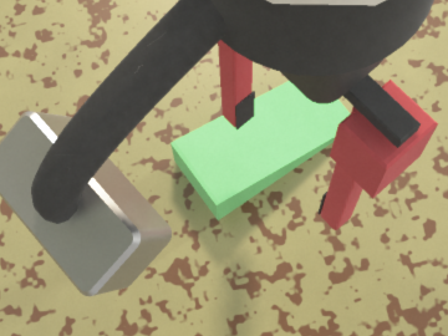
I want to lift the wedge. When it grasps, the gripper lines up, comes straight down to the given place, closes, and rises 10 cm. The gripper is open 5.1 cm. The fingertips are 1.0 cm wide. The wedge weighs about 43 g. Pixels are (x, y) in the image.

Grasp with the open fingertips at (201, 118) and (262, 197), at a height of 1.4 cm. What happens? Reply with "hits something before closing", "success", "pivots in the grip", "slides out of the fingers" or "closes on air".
success
